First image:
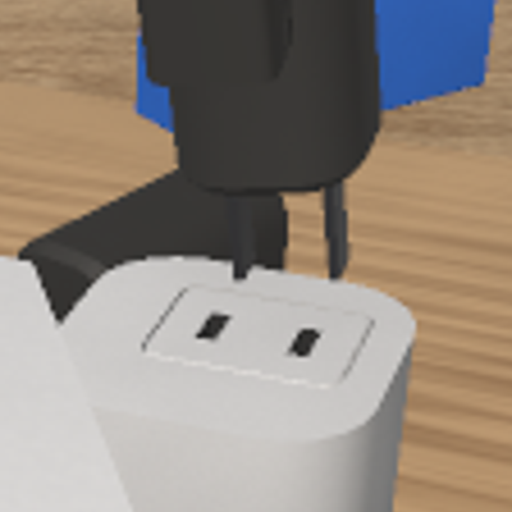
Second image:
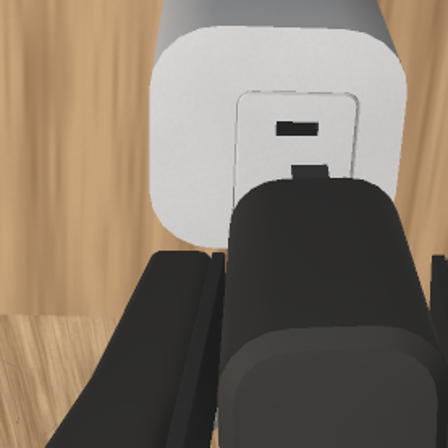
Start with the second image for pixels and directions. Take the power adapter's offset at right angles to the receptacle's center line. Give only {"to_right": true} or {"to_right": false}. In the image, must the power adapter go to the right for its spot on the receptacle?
{"to_right": false}

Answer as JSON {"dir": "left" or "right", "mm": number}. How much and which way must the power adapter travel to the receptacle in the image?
{"dir": "left", "mm": 1.5}

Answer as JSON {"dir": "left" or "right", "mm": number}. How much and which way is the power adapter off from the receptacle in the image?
{"dir": "right", "mm": 1.5}

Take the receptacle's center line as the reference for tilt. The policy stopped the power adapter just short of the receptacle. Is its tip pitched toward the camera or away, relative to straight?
Its tip is pitched away from the camera.

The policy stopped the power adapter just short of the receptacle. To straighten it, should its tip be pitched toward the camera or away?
Its tip should be pitched toward the camera.

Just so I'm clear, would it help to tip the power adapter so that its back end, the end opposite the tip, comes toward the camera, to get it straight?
No

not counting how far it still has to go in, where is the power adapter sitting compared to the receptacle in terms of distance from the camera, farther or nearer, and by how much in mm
farther, 3.7 mm

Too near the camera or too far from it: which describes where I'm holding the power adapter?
Too far from it.

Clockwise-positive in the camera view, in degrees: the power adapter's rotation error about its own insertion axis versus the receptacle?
-3.3°

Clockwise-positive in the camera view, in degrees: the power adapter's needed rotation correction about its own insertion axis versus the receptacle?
3.3°

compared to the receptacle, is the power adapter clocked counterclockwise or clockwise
counterclockwise
